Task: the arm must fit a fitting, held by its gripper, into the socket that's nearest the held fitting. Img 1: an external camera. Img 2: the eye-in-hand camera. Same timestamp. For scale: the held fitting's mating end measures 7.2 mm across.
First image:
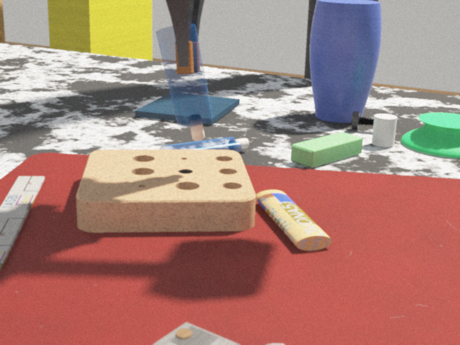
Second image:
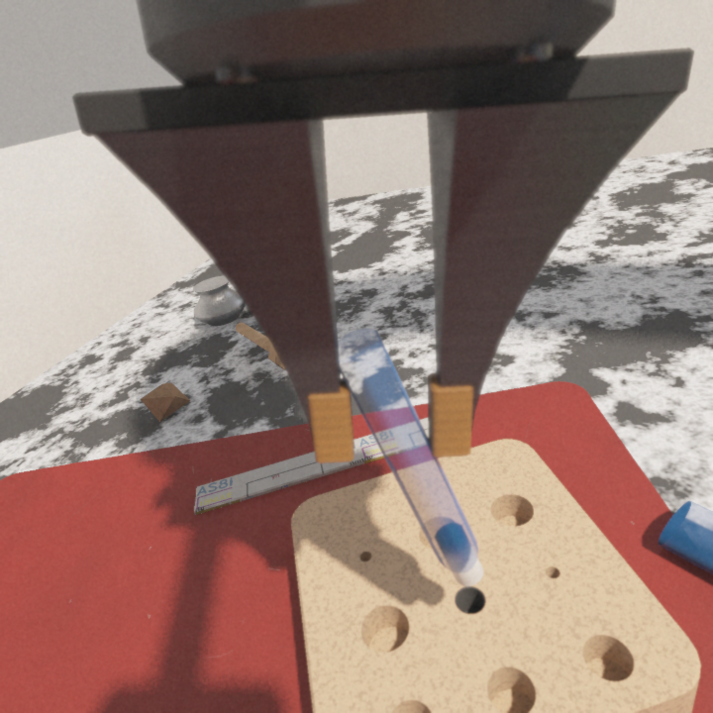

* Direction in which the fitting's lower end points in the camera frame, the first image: [0.16, 0.84, 0.51]
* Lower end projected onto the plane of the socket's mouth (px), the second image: (477, 624)
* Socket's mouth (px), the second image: (470, 599)
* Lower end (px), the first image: (198, 137)
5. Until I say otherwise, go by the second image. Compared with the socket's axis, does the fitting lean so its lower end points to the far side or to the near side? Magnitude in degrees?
9° to the near side
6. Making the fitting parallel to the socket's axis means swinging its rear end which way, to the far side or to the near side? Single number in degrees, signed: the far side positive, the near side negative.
-9
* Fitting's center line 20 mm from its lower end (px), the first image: (192, 106)
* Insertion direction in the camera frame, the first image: [-0.03, 0.95, 0.32]
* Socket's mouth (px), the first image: (185, 171)
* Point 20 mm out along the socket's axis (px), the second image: (462, 551)
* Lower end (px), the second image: (469, 574)
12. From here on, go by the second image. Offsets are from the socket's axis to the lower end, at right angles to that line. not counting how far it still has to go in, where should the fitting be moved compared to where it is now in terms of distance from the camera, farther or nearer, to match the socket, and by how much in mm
farther, 7 mm
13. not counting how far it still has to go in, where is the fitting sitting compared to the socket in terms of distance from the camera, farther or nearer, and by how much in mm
nearer, 7 mm
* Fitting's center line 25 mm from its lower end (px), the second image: (429, 495)
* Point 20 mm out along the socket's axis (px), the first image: (186, 137)
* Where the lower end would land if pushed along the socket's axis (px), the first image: (198, 171)
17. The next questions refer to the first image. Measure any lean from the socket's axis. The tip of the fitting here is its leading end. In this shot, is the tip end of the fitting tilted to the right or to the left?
It's tilted to the right.
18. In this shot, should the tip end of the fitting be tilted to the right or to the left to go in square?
It should be tilted to the left.
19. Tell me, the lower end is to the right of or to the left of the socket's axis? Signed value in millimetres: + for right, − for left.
+7
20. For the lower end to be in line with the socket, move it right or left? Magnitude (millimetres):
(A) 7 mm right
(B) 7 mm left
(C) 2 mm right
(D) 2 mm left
B
